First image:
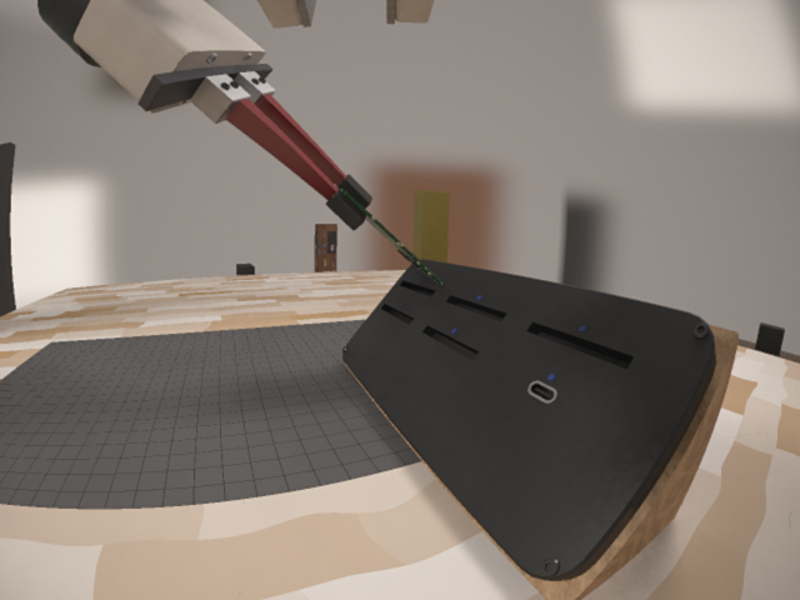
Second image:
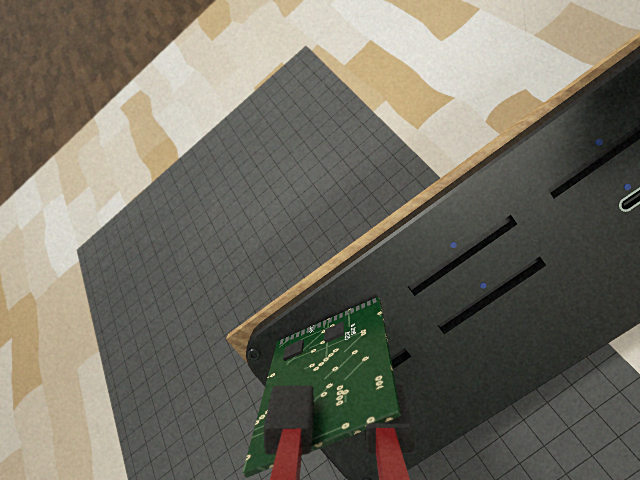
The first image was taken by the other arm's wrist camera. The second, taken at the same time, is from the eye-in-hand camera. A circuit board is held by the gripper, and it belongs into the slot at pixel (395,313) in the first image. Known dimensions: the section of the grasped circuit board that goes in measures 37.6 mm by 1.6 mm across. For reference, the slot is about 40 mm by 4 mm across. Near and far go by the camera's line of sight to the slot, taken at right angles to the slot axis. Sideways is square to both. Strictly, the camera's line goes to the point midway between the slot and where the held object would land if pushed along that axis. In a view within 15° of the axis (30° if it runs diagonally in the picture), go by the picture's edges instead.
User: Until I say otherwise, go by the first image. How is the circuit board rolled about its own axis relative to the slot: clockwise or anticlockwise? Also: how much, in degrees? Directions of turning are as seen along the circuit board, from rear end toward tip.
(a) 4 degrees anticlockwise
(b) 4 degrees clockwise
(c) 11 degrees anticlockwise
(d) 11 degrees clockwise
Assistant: d

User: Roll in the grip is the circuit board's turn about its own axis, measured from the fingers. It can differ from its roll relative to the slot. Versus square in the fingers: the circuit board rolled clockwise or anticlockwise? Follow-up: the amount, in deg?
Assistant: Anticlockwise, 25 degrees

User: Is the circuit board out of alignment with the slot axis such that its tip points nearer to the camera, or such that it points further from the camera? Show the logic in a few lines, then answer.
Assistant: If it were straight, the circuit board would be seen about 65° from end-on
It's seen about 67° from end-on
Its rear end leans 67 - 65 = 2° further from the camera, so its tip points nearer to the camera
So: Nearer
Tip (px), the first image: x=429, y=275
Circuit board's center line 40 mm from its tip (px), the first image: x=374, y=223
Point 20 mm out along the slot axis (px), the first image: x=368, y=289
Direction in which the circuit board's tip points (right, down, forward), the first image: [0.70, 0.60, 0.38]
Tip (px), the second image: x=328, y=320
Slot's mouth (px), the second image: x=361, y=384
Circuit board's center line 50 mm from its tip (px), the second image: x=322, y=407
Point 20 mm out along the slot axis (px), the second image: x=365, y=417
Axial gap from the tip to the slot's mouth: 1.0 mm
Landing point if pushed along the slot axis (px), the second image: x=328, y=319
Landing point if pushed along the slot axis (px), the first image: x=430, y=276

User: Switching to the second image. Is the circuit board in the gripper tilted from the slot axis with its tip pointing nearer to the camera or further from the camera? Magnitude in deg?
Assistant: Nearer, 1 degree

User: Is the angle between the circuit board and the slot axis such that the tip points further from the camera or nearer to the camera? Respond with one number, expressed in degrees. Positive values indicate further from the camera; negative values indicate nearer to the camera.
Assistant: -1

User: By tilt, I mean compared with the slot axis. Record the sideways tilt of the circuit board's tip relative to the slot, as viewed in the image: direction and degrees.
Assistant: Right, 2°

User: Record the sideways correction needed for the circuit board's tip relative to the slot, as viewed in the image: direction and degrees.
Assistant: Left, 2°
